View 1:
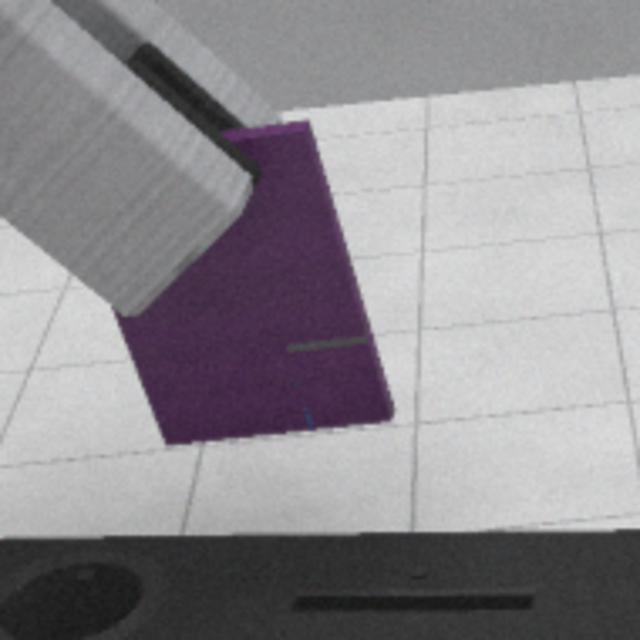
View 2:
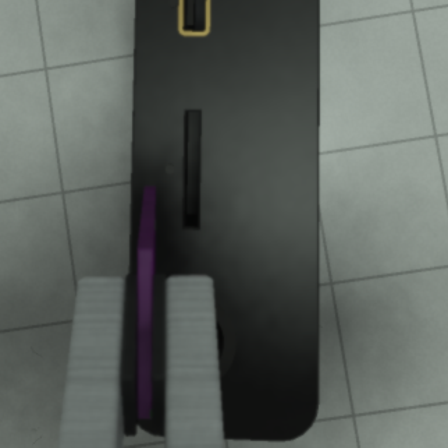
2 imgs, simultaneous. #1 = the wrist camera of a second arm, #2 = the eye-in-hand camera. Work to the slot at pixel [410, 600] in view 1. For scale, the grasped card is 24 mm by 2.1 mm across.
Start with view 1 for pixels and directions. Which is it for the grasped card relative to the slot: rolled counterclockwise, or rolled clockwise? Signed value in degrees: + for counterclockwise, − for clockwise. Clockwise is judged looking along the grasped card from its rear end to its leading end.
1
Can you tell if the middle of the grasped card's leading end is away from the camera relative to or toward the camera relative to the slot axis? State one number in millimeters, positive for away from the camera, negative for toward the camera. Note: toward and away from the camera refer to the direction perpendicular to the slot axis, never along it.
10.8
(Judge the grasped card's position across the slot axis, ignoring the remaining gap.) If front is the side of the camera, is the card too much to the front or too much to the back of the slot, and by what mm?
Too much to the back, 10.8 mm.
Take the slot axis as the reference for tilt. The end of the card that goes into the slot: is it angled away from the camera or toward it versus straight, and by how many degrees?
Away from the camera, 3°
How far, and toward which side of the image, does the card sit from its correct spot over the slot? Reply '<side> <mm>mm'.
left 9.8mm
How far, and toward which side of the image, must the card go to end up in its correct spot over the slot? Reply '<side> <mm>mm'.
right 9.8mm
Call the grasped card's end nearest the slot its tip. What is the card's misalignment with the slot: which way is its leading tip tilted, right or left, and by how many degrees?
Right, 6 degrees
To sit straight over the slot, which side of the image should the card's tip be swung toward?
Left
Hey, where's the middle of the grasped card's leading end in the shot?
(280, 429)
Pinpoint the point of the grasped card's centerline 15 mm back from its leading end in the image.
(236, 301)
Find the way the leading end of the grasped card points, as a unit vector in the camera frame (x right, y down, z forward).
[0.18, 0.79, 0.59]
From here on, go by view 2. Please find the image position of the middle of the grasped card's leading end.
(149, 248)
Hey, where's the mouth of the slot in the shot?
(191, 169)
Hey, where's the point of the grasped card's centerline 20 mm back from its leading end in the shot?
(147, 295)
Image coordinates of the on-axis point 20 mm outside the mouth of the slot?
(187, 185)
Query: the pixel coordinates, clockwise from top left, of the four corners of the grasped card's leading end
(144, 186), (155, 185), (154, 311), (143, 311)
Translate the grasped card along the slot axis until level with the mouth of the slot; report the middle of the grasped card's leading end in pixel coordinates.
(157, 227)
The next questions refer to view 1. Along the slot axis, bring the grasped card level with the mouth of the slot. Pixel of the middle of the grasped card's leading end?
(306, 561)
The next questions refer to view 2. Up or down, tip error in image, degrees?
Up 5°
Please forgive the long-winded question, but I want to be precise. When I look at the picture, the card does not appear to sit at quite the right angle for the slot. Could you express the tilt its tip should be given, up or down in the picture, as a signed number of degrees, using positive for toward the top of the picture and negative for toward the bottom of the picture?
-5°
